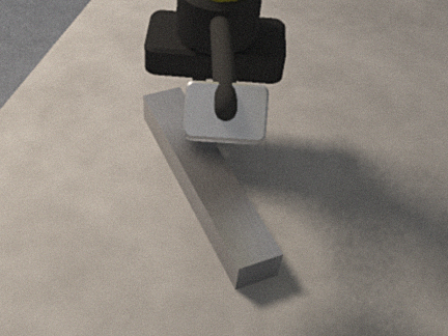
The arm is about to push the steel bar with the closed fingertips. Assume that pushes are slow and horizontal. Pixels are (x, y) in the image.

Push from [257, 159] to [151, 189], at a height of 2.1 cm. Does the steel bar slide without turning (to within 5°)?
No.
